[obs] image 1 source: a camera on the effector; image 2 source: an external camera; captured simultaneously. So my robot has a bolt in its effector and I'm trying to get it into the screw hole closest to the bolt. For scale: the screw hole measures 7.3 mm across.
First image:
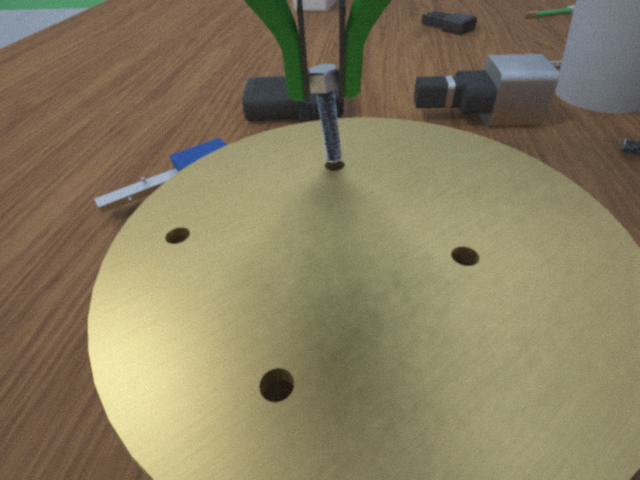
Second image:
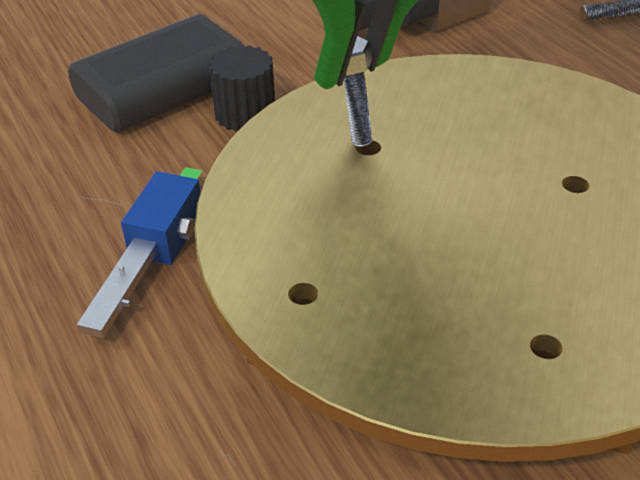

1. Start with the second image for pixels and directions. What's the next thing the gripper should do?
Tilt the bolt's top 6 degrees right, pivoting on its tip. Move the bolt 1.9 mm right and 2.0 mm toward the camera. Then guide it straight in.
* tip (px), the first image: (333, 158)
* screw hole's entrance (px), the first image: (334, 165)
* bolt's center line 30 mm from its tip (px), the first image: (322, 73)
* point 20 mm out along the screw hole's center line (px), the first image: (333, 112)
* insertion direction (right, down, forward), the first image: [0.05, 0.72, 0.69]
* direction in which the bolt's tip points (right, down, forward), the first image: [0.14, 0.75, 0.64]
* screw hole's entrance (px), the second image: (368, 147)
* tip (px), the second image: (362, 140)
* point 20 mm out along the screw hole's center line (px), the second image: (369, 88)
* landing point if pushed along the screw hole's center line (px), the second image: (362, 143)
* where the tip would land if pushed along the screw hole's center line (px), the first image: (334, 161)
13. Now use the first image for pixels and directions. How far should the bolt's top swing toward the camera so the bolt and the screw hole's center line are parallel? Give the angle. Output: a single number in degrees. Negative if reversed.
+3
